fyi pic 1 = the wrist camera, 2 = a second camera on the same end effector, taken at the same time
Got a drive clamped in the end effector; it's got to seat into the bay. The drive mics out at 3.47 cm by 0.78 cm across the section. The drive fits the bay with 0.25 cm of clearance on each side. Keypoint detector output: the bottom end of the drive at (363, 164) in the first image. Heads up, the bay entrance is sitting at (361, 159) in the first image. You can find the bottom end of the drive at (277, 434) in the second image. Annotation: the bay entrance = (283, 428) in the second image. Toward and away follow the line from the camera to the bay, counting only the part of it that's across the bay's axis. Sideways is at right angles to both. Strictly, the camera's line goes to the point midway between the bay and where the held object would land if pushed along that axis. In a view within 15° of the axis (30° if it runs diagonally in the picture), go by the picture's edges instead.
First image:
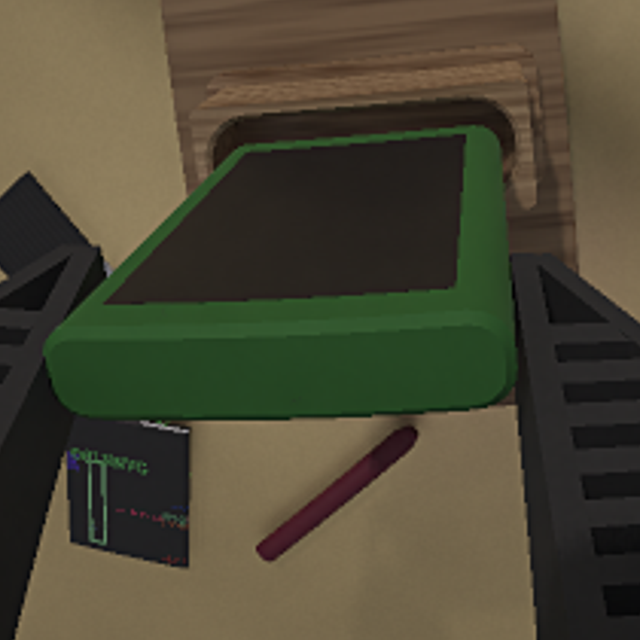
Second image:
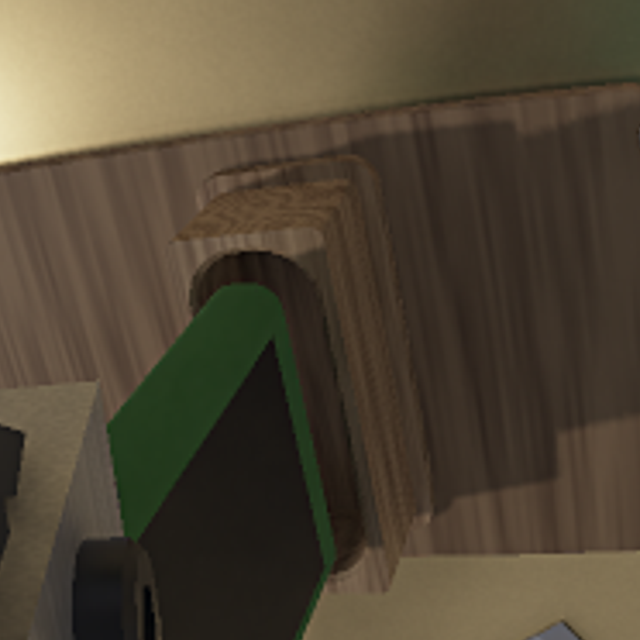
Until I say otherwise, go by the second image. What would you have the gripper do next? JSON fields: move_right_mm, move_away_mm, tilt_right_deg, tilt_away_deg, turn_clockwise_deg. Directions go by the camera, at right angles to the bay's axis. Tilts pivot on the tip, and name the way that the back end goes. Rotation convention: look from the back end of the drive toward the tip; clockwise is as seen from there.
{"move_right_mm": 0.2, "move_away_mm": 0.5, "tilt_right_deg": 0, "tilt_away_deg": 0, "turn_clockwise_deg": 0}
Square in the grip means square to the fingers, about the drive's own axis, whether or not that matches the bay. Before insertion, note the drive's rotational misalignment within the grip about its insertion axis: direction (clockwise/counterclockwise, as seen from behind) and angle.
Counterclockwise, 6°
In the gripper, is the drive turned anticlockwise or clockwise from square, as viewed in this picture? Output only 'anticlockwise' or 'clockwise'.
anticlockwise
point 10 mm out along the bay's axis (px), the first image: (351, 180)
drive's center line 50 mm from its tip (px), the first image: (291, 322)
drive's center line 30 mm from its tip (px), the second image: (176, 613)
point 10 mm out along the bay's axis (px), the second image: (255, 478)
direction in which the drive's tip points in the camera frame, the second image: [0.31, -0.45, 0.84]
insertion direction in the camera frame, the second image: [0.31, -0.45, 0.84]
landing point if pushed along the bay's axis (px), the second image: (283, 423)
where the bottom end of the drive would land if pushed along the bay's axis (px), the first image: (365, 160)
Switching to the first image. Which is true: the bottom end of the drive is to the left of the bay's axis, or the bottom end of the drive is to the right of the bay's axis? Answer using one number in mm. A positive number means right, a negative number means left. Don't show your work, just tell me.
0.5
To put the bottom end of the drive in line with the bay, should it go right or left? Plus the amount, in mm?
left, 0.5 mm
